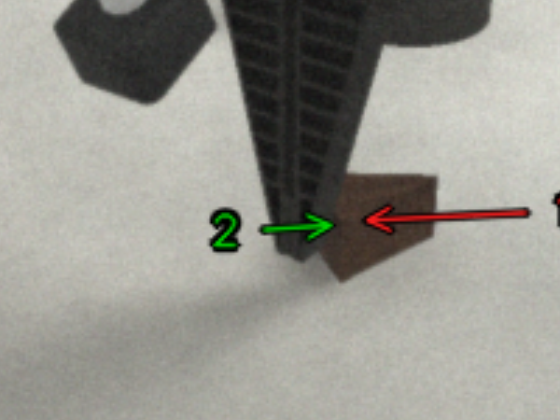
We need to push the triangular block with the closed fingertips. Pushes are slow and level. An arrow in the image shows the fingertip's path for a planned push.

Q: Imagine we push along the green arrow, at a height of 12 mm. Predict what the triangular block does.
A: It slides along with almost no turn.
